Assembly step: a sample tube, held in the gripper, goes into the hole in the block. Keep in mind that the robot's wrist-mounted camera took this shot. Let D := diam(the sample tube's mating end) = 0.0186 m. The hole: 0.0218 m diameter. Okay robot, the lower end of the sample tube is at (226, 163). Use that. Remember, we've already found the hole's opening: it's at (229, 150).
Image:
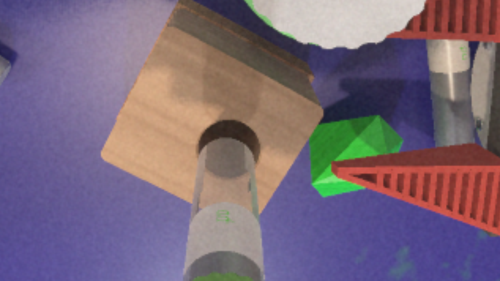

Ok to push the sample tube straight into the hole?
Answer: Yes. It's lined up and straight, so push it straight in.
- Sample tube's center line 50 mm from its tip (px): (224, 234)
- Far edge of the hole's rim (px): (228, 178)
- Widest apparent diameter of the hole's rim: 62 px
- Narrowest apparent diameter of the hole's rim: 58 px
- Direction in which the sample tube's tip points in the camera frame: [0.00, -0.51, 0.86]
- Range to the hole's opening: 23.0 cm
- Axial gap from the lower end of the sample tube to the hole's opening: 0.0152 m
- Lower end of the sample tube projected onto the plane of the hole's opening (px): (226, 148)
